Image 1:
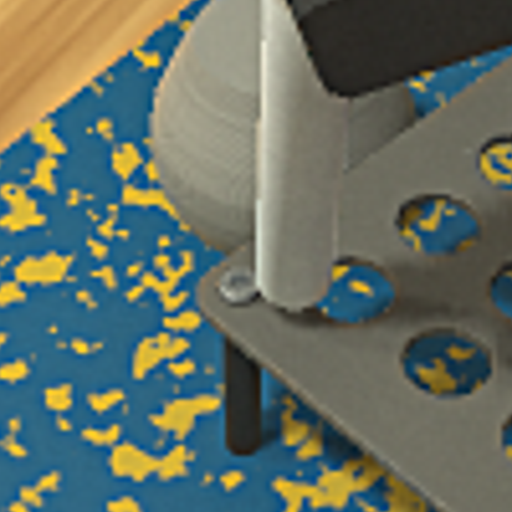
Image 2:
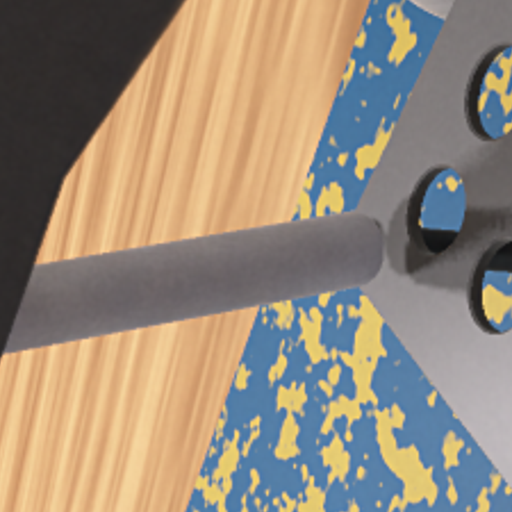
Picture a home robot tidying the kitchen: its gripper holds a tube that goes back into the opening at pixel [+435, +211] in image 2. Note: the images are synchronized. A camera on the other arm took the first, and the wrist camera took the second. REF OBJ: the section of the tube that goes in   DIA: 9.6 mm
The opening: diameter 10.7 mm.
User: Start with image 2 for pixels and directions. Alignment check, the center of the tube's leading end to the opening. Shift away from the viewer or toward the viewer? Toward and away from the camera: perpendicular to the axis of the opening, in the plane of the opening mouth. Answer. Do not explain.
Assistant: toward
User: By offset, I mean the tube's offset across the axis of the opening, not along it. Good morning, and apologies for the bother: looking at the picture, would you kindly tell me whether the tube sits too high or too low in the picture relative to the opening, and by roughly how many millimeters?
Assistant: Too low, by 5.2 mm
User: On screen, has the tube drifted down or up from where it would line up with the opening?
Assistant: Down
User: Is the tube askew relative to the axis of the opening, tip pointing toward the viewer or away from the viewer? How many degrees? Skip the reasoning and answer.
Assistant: away, 5°
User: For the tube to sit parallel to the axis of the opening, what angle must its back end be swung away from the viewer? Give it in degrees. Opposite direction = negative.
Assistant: 5
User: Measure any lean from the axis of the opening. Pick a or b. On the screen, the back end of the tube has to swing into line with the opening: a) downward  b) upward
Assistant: b
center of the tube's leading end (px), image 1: [293, 278]
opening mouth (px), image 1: [352, 287]
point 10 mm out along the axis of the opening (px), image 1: [354, 234]
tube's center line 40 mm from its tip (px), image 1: [305, 98]
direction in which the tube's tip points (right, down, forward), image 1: [0.02, 0.53, 0.85]
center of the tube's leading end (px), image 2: [361, 247]
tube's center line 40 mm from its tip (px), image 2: [84, 297]
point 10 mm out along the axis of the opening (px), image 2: [365, 204]
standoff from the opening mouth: 5.5 mm
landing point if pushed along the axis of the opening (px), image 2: [398, 250]
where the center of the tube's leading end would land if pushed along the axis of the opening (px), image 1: [293, 306]
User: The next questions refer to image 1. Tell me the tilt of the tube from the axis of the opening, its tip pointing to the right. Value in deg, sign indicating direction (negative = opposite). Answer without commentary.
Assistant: -2
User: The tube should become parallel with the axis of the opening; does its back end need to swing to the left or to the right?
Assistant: left
